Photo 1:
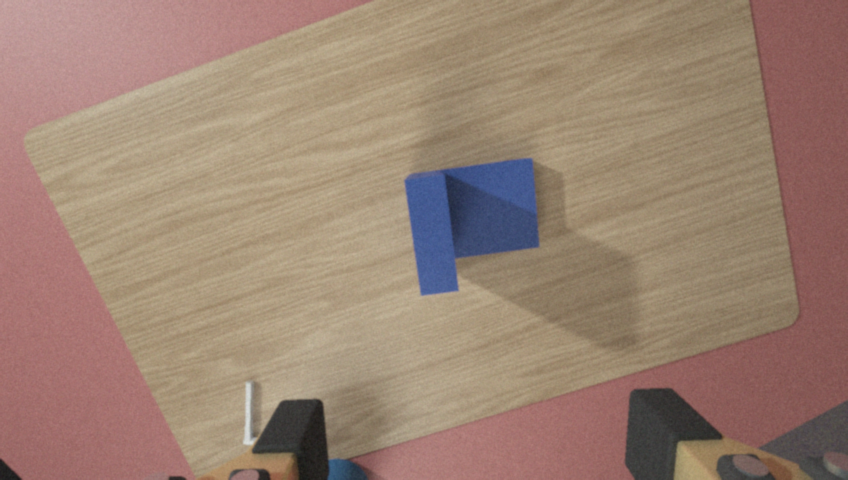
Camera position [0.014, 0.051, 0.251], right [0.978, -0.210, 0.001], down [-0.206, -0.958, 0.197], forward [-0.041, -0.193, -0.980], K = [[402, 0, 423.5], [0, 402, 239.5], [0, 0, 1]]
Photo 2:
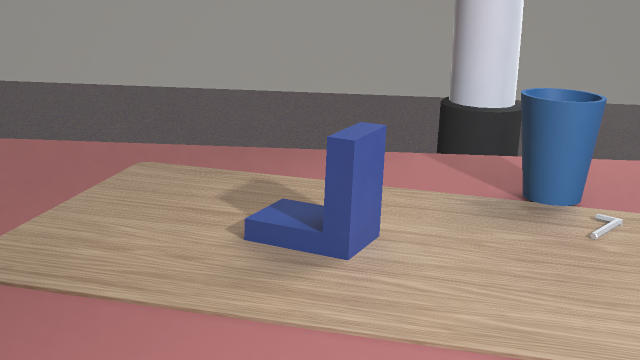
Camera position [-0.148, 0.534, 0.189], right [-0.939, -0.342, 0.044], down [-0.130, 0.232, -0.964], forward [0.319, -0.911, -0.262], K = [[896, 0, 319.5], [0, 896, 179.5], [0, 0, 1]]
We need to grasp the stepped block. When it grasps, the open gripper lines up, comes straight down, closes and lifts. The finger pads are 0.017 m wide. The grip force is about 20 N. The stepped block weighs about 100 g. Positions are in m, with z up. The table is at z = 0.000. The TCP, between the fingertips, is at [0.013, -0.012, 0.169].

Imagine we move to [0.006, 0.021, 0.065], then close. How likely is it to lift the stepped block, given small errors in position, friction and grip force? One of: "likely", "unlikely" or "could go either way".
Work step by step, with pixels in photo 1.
Open fingertips: [346, 228] and [493, 223]
Their height above the table: 0.065 m
Way in: clear.
The fingers overlap it by 0.010 m from their tips.
Width at the pads: 0.019 m
Once gripped, the pads press on it head-on.
Weight: about 100 g
Center of mass: [453, 217], 0.014 m horizontally from the middle of where it's gripped
The pads can hold that.
Answer: likely
